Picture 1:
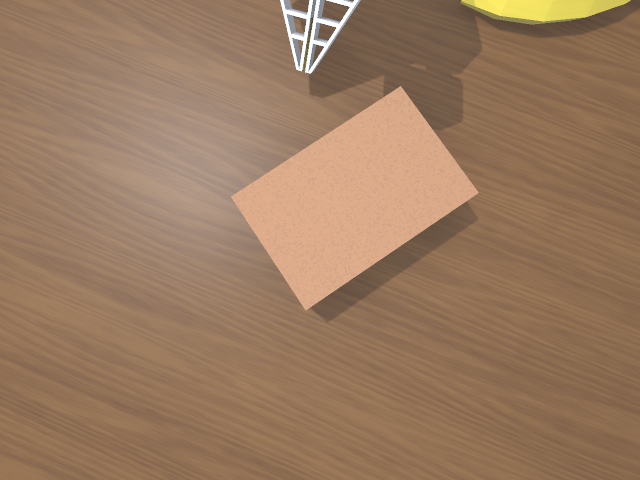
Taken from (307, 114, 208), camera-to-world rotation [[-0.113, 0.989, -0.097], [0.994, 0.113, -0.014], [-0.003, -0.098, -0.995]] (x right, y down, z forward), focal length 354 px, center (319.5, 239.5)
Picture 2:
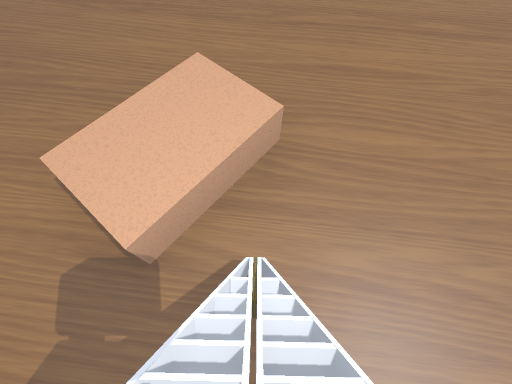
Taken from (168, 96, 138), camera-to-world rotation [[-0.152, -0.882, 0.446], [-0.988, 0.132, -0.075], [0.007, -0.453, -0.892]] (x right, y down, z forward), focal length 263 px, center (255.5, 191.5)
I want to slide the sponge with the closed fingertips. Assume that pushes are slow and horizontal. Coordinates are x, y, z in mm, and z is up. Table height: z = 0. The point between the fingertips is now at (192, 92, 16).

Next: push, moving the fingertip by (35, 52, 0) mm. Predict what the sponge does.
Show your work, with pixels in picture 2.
The push goes from (255, 264) to (142, 210).
In picture 2, it goes mostly left.
The center of mass is at (176, 147).
The push's line passes below the center of mass.
Pushing left, below the center of mass, turns it clockwise.
Answer: It slides, and turns clockwise by about 15° (seen from above).

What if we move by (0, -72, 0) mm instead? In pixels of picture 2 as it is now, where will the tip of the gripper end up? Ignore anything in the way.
(402, 241)

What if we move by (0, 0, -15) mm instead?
(255, 270)

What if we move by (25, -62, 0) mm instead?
(365, 198)
